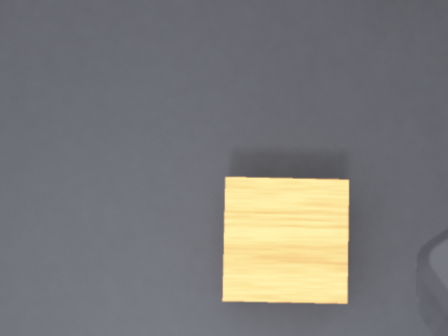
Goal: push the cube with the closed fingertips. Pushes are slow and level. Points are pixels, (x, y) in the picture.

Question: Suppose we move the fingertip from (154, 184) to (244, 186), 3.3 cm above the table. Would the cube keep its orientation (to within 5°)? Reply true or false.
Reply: false
